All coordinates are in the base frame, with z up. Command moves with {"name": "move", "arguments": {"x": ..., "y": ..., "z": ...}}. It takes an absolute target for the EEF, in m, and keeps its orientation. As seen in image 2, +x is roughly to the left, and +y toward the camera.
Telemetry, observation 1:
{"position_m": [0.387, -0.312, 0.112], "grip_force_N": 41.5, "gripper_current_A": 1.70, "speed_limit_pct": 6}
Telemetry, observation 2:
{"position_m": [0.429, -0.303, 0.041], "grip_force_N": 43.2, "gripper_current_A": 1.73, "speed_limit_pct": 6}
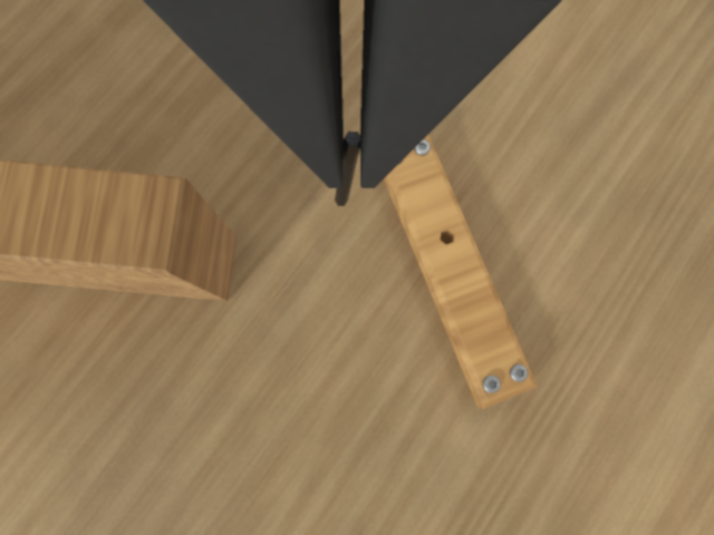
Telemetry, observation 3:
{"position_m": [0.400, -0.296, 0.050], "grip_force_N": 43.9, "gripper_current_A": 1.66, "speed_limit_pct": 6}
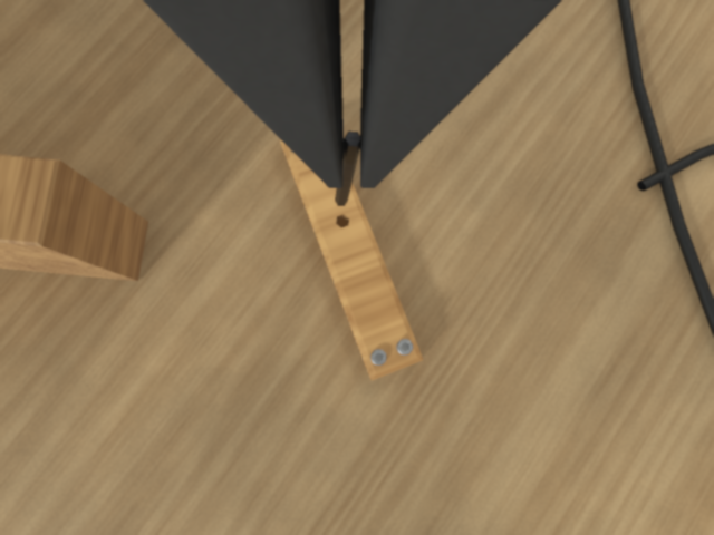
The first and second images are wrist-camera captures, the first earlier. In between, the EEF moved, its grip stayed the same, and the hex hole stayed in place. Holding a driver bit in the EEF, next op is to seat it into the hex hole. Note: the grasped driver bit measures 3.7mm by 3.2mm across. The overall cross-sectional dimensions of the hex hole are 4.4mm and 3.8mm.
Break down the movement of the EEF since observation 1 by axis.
[0.013, 0.016, -0.062]
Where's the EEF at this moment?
[0.400, -0.296, 0.050]
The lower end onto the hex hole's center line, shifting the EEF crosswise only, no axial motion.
{"name": "move", "arguments": {"x": 0.399, "y": -0.293, "z": 0.050}}
